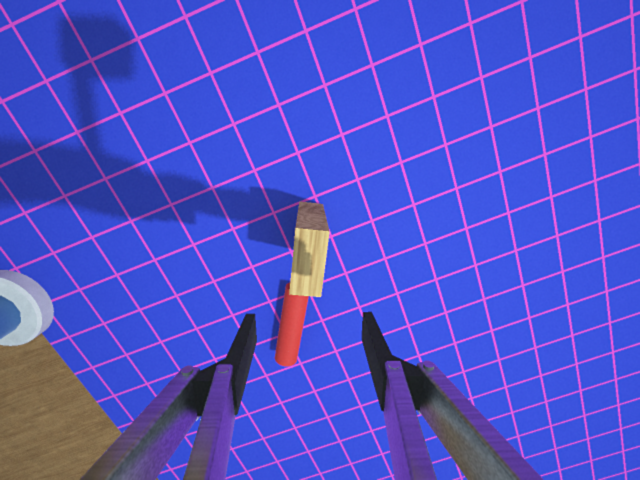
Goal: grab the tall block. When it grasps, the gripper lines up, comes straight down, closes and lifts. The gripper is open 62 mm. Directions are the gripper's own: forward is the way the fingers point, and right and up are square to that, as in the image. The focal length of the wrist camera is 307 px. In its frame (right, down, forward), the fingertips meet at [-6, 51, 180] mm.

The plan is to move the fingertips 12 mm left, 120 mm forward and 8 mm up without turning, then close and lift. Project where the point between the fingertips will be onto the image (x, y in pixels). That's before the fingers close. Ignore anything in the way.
[296, 246]

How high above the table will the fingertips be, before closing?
61 mm

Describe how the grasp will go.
It's held firmly, and lifts cleanly.
